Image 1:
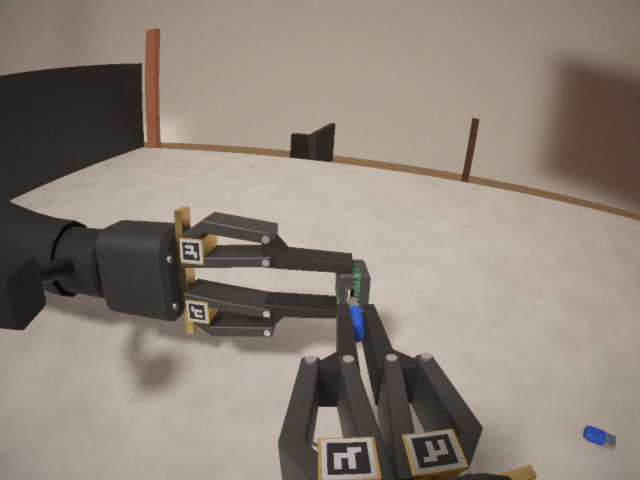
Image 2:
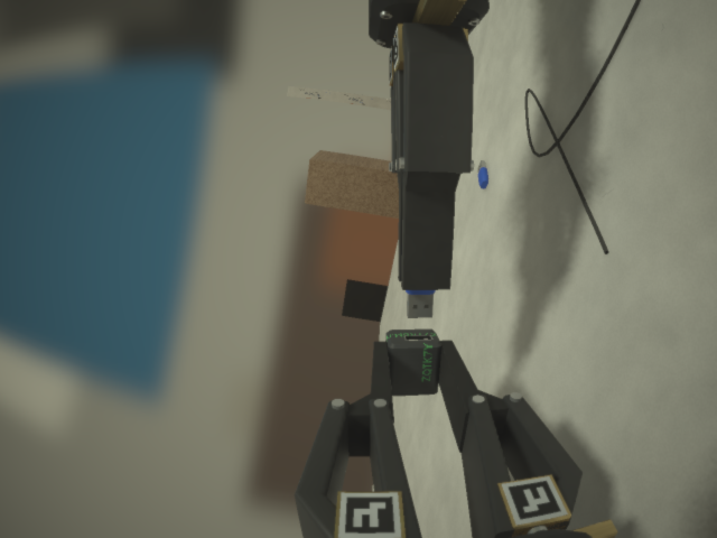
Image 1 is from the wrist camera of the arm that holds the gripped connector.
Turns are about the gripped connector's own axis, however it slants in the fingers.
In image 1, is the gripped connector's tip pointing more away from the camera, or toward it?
Away
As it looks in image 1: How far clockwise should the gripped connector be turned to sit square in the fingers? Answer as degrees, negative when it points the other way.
0
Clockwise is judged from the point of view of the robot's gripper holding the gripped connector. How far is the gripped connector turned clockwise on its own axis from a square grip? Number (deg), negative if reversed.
0
